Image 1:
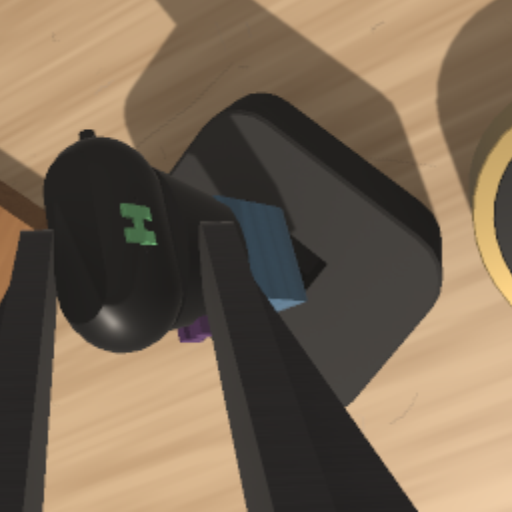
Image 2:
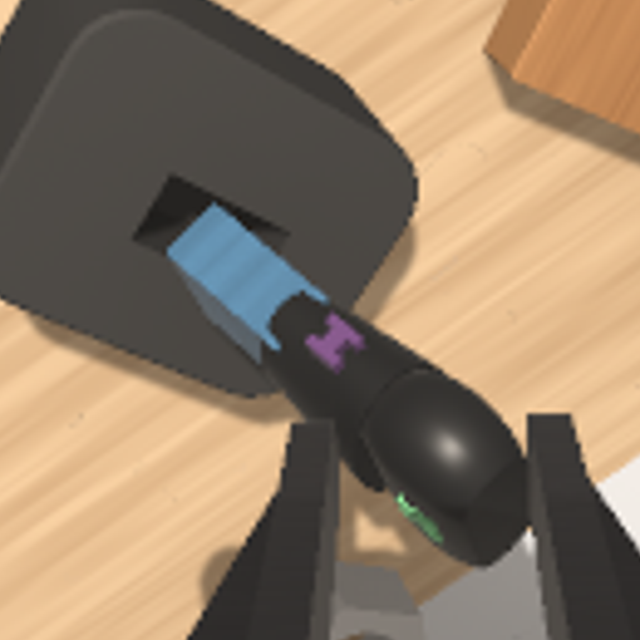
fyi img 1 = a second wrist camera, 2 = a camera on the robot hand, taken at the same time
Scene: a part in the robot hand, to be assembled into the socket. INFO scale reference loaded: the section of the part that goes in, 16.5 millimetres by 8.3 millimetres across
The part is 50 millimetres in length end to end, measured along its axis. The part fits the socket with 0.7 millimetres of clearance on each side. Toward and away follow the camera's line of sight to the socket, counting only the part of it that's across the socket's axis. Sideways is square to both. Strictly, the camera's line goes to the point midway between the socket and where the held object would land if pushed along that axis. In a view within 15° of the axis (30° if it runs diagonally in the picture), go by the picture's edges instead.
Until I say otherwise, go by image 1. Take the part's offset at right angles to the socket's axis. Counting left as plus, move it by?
1.7 mm

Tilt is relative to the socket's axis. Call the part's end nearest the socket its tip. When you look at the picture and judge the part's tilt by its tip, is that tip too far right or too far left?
The tip is too far right.

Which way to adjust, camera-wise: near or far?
Far.

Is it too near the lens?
Yes

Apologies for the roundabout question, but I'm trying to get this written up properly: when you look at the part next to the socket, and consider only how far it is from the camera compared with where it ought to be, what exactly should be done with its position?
Move it farther from the camera

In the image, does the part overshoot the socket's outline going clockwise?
Yes.

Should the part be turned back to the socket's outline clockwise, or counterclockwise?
counterclockwise

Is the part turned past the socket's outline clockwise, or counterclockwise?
clockwise

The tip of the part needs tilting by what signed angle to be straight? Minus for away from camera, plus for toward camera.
+4°

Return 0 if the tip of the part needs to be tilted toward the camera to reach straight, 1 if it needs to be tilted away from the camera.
0

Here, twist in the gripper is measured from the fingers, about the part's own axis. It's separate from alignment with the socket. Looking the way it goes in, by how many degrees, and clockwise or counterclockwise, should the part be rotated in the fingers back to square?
It should be rotated 10° clockwise back to square.

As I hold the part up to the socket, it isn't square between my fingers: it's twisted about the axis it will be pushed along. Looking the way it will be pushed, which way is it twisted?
Counterclockwise
